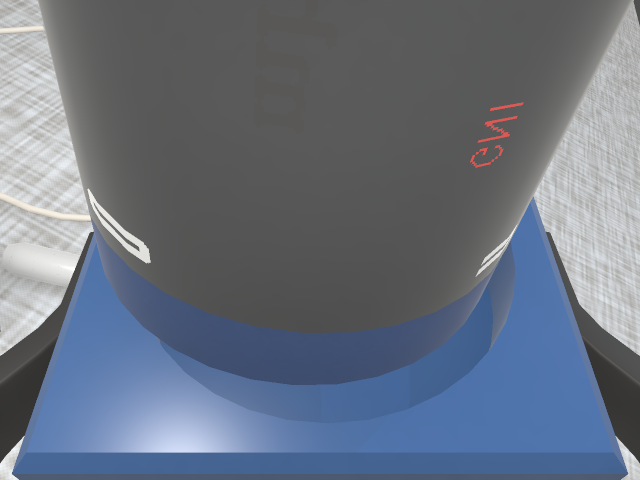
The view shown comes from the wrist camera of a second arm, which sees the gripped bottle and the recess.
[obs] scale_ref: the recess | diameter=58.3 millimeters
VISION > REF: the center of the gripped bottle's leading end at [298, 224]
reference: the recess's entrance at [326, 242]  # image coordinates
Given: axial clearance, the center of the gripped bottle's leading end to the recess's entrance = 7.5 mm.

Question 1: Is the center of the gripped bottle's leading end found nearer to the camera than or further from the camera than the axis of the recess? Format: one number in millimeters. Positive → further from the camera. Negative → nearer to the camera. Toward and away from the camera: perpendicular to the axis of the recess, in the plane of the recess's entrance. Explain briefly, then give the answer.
Leading end at [298, 224], recess at [326, 242]
Gap along the axis ≈ 7.5 mm
Pushed straight in, it lands at [299, 256]
Its miss has a component of 14.0 px nearer to the camera
Scale that way ≈ 4.99 px/mm
Offset = 14.0 / 4.99 = 2.8 mm
Answer: -2.8
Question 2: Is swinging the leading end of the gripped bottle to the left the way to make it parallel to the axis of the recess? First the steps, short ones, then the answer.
Leading end at [298, 224]
30 mm back along its center line: [323, 22]
If it were straight, that would be at [289, 31]
The difference has a component of 34.1 px to the right
At about 9.57 px/mm, that's 34.1 / 9.57 = 3.6 mm
Its tail end leans asin(3.6 / 30) = 7° that way, so its leading end points to the left
Answer: no
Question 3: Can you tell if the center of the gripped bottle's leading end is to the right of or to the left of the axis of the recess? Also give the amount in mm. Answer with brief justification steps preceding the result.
Leading end at [298, 224], recess at [326, 242]
Gap along the axis ≈ 7.5 mm
Pushed straight in, it lands at [299, 256]
Its miss has a component of 26.6 px to the left
Scale that way ≈ 6.4 px/mm
Offset = 26.6 / 6.4 = 4.2 mm
Answer: left, 4.2 mm
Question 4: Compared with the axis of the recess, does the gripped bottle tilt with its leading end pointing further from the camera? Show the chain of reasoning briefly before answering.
If it were straight, the gripped bottle would be seen about 41° from end-on
It's seen about 46° from end-on
Its tail end leans 46 - 41 = 5° further from the camera, so its leading end points nearer to the camera
Answer: no
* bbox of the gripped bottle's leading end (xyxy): [117, 125, 468, 377]
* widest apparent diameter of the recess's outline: 376 px
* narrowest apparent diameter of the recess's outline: 295 px
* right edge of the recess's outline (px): [509, 239]
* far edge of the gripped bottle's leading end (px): [298, 126]
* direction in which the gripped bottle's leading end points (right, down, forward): [-0.12, 0.70, 0.71]
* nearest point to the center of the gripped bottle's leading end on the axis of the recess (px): [326, 210]
